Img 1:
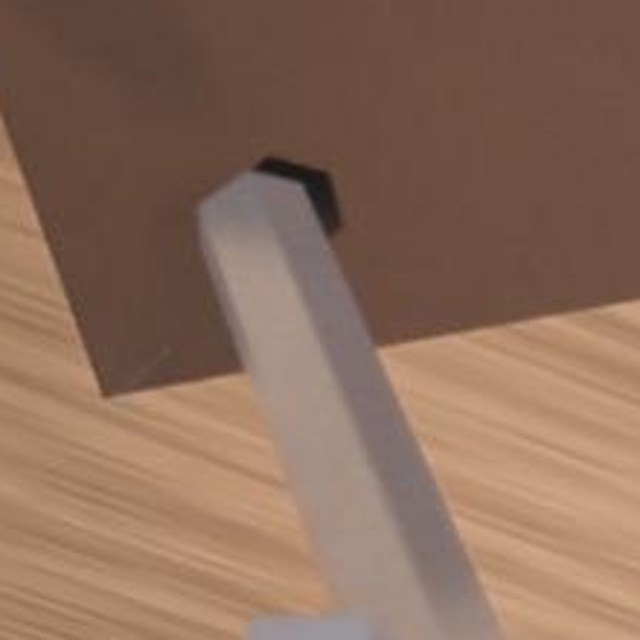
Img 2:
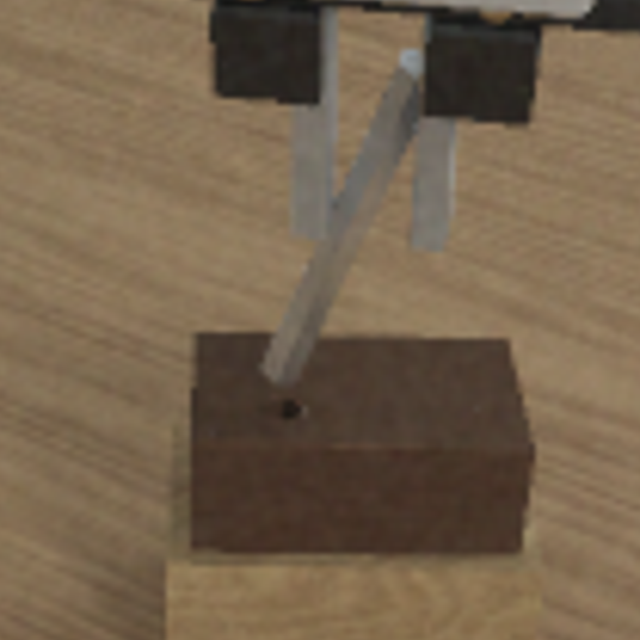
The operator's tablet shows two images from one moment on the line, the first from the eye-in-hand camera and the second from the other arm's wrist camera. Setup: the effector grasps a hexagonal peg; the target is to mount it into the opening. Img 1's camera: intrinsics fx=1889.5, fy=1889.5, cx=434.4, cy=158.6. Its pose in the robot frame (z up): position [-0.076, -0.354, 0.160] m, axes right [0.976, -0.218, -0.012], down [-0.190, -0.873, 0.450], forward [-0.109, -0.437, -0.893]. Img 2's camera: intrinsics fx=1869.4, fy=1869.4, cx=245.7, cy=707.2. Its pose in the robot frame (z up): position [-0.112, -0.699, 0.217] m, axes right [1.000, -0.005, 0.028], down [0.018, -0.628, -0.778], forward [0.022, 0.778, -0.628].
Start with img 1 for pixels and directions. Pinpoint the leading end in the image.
(251, 218)
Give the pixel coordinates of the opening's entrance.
(283, 210)
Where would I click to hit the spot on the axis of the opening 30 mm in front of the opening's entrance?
(234, 487)
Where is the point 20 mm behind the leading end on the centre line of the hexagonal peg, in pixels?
(342, 442)
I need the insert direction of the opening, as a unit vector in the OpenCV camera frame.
[0.01, -0.45, 0.89]
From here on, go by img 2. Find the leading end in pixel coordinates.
(280, 369)
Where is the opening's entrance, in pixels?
(283, 407)
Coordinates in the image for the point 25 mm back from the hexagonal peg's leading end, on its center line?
(328, 264)
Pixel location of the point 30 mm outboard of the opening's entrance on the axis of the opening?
(290, 249)
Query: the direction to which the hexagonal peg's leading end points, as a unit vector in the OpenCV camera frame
[-0.31, 0.56, 0.77]
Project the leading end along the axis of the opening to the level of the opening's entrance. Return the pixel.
(278, 399)
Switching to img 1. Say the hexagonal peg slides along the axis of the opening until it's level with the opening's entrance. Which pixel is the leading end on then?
(260, 175)
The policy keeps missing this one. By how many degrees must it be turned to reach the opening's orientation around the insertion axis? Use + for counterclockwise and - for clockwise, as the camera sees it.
11°
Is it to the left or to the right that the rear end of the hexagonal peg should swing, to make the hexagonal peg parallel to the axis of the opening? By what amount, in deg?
21° left
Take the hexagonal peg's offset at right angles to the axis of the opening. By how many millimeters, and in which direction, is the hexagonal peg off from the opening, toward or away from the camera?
2 mm toward the camera
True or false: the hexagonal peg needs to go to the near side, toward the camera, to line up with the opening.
False
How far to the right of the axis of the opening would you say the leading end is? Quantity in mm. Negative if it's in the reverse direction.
-2
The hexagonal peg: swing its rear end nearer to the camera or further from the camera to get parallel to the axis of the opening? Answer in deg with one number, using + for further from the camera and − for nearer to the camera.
-7
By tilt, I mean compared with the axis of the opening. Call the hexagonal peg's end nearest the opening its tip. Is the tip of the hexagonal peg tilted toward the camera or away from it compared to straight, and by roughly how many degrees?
Toward the camera, 7°
